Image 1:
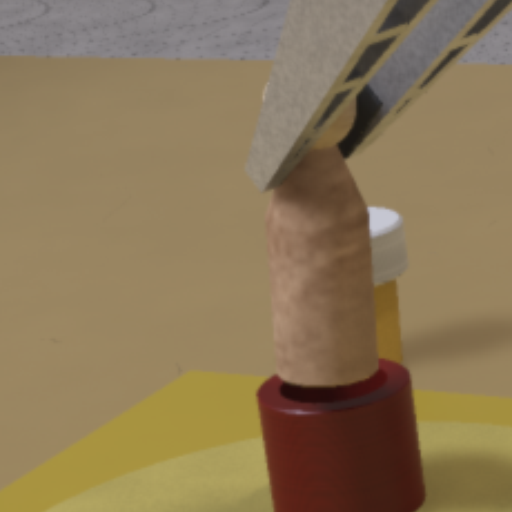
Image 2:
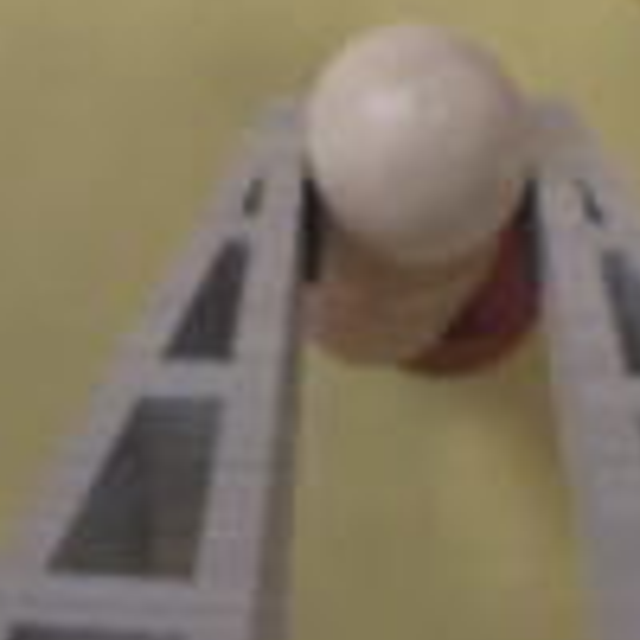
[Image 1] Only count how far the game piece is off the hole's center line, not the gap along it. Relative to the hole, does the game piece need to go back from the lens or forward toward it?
Back from the lens, 14 mm.
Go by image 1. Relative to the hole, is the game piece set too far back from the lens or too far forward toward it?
Too far forward toward the lens, 14 mm.
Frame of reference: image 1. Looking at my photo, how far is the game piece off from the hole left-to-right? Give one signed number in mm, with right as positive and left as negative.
-1 mm
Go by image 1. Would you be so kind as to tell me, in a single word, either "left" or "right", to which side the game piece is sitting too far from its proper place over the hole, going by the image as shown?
left
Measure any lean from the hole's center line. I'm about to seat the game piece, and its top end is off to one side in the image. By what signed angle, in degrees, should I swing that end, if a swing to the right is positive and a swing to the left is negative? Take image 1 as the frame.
-4°
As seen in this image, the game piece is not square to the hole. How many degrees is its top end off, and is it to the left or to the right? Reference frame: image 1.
4 degrees, to the right
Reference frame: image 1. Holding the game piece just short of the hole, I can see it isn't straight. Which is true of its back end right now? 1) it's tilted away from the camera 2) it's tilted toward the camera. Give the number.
1
